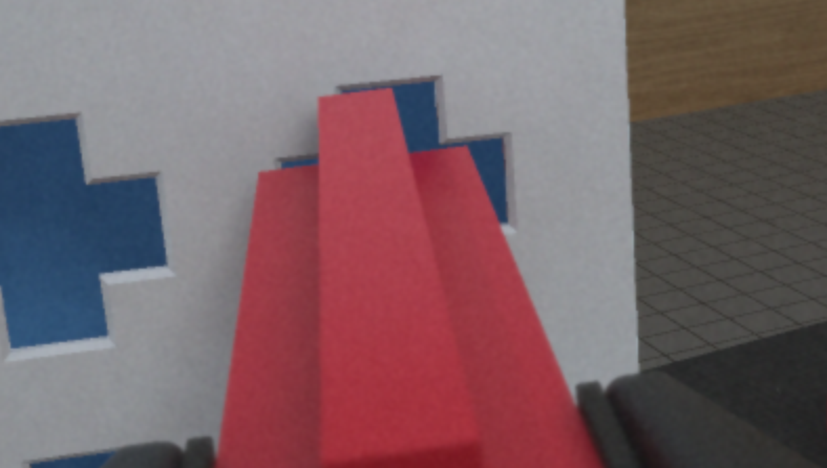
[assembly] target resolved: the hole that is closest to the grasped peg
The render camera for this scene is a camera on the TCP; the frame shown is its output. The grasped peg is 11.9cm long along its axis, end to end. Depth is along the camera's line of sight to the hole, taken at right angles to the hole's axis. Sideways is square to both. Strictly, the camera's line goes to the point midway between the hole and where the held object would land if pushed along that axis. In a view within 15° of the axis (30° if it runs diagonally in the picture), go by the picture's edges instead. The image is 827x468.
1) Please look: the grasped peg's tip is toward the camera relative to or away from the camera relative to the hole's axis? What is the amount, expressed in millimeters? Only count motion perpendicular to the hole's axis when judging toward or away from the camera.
toward, 4.5 mm
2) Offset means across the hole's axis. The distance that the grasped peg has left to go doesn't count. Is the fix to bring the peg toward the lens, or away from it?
Away from the lens, 4.5 mm.
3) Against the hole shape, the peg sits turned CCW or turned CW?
CCW
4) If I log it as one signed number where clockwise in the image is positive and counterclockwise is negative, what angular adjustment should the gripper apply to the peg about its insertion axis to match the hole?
2°
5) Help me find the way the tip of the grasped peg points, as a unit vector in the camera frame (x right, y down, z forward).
[-0.14, -0.27, 0.95]
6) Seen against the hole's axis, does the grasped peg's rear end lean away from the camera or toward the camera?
toward
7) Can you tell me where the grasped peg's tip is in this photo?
(368,193)
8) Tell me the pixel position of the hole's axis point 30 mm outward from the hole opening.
(432,258)
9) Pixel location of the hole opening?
(398,196)
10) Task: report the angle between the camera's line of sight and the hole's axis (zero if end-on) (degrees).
18°
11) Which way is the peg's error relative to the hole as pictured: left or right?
Left
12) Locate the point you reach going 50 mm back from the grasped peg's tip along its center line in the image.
(383,310)
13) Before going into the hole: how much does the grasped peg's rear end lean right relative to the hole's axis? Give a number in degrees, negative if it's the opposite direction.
-5
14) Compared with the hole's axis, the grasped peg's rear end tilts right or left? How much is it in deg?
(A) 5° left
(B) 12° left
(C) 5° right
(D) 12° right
A
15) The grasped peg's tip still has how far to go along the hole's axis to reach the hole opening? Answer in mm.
6.3 mm
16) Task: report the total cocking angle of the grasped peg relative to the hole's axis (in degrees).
5°
